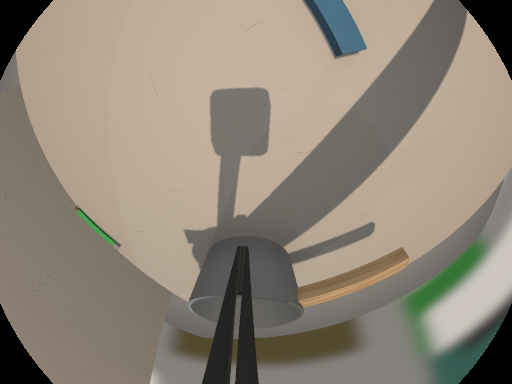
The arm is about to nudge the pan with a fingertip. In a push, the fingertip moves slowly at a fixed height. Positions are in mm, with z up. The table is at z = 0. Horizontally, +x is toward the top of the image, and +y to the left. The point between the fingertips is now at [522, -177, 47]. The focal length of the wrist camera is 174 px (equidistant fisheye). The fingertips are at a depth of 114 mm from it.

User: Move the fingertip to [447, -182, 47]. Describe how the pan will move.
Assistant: It slides along with almost no turn.

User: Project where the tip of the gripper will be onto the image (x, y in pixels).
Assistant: [251, 293]

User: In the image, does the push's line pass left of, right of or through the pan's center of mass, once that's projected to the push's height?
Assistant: Through it

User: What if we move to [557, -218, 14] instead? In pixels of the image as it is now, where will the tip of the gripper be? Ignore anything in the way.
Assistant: [300, 181]

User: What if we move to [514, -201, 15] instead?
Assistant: [273, 224]

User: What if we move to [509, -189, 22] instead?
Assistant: [259, 235]

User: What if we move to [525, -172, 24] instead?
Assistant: [238, 222]
